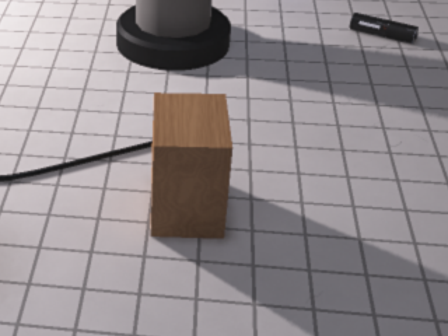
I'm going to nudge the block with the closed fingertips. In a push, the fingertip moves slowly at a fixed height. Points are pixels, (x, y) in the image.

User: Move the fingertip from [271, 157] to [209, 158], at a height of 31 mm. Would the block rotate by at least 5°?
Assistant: Yes
